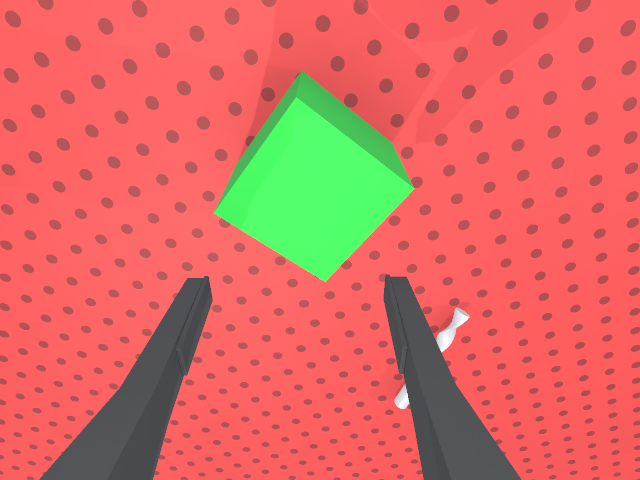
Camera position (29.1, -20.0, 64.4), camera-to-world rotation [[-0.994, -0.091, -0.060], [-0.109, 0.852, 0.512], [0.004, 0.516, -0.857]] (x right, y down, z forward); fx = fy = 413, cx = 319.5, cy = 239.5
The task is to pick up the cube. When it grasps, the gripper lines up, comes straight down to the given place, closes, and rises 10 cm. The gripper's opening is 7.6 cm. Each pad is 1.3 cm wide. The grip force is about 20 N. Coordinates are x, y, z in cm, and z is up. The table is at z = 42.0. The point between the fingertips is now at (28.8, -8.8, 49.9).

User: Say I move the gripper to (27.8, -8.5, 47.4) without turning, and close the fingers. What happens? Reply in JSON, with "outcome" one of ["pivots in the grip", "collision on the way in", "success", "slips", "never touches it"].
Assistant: {"outcome": "slips"}

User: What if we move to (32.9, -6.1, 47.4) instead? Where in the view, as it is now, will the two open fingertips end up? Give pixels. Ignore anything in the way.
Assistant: (144, 292) and (290, 291)

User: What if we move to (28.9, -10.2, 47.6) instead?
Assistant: (219, 235) and (381, 233)

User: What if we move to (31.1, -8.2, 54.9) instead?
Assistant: (109, 387) and (334, 386)

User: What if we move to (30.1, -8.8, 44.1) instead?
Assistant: (211, 222) and (347, 221)
